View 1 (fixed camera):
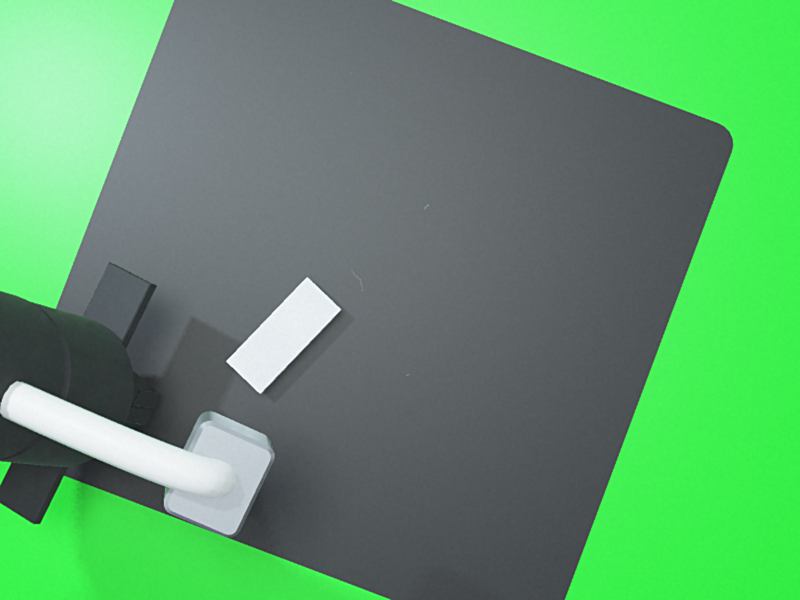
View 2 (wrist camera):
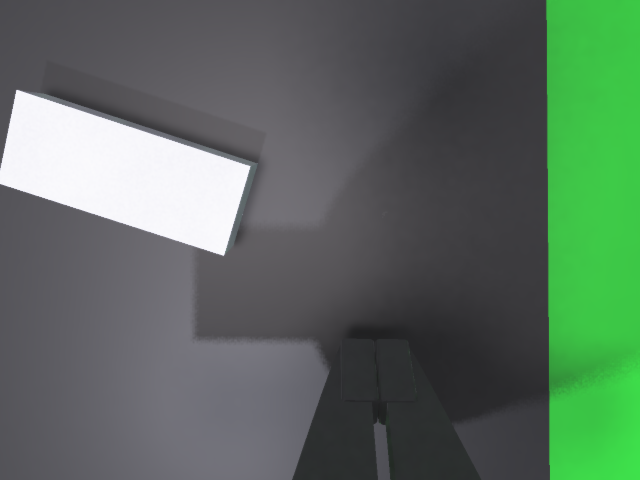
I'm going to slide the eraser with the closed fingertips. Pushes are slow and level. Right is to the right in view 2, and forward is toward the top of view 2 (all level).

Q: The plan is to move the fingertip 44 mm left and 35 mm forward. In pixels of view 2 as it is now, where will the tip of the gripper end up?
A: [195, 212]

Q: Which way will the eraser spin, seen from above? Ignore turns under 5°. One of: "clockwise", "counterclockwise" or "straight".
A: straight

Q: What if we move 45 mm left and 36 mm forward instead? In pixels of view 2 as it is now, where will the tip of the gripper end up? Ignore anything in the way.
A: [191, 207]
